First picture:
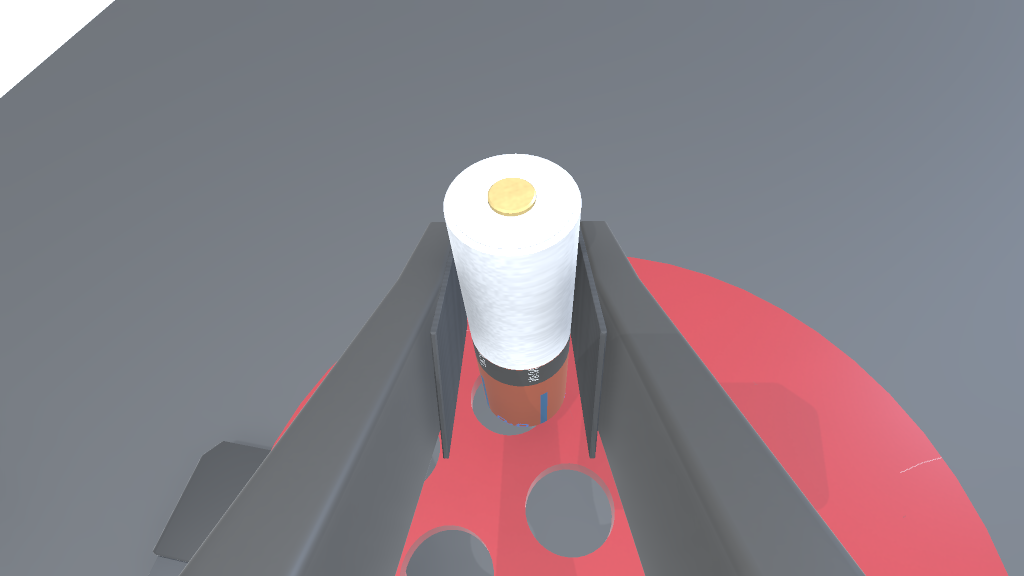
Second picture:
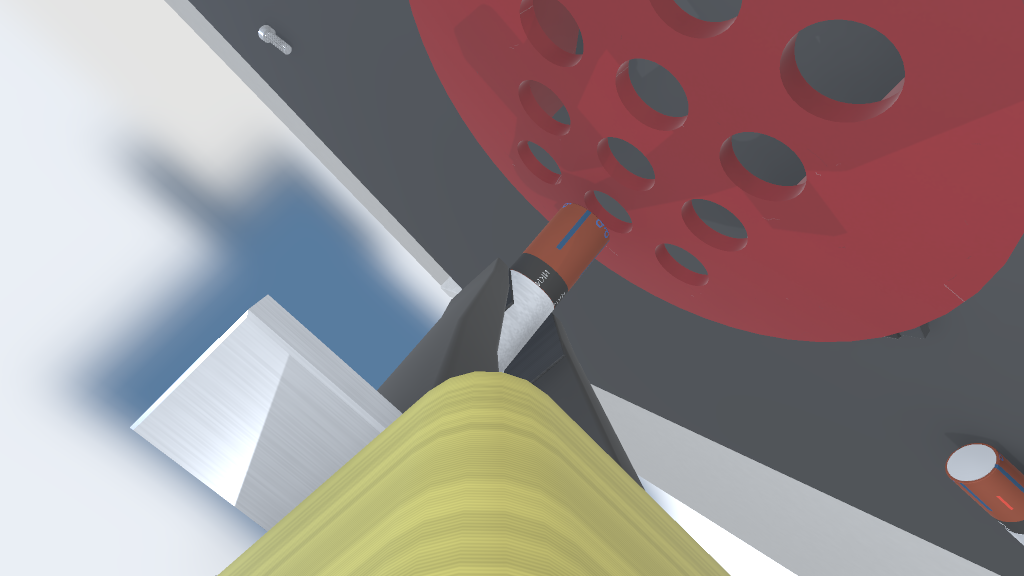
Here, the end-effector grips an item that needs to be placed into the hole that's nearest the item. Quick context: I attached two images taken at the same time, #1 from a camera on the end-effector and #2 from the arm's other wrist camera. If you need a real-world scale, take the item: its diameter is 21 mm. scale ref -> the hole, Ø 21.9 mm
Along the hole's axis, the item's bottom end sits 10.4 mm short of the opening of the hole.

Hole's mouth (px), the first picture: [510, 396]
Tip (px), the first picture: [524, 388]
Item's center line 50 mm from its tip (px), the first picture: [517, 276]
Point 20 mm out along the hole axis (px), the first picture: [507, 364]
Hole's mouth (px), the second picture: [607, 212]
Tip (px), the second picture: [586, 223]
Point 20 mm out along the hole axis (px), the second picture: [574, 250]
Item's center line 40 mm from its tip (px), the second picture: [517, 305]
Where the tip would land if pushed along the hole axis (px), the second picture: [603, 203]
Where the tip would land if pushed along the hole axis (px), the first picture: [525, 403]

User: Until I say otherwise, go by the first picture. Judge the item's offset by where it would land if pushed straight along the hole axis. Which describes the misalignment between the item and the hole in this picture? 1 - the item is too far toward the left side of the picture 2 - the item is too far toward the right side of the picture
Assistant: 2

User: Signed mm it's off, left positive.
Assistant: -4.0 mm

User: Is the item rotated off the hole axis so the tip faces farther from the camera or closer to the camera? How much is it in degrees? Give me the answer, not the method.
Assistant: 0 degrees

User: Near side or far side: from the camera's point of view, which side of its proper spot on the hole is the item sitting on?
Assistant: Near side
